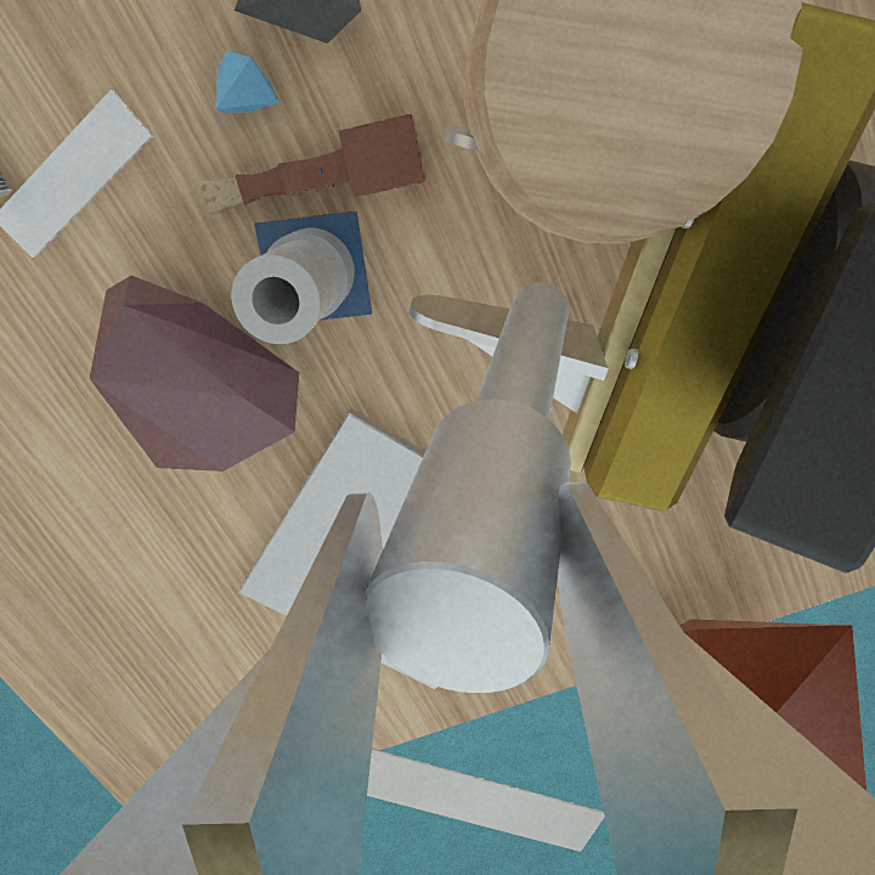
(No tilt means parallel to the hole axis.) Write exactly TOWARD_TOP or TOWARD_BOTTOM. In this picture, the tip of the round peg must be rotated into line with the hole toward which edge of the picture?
TOWARD_BOTTOM
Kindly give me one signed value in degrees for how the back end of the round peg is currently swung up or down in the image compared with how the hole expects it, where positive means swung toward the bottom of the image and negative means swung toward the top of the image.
+12°
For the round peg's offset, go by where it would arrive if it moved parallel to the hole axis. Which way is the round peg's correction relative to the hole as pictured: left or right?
Left
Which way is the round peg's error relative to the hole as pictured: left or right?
Right
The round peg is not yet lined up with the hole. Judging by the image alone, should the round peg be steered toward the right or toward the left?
Toward the left
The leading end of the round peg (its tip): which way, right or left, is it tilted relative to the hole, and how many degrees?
Right, 13°
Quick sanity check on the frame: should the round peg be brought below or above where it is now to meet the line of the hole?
Below
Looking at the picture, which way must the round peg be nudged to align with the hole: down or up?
Down
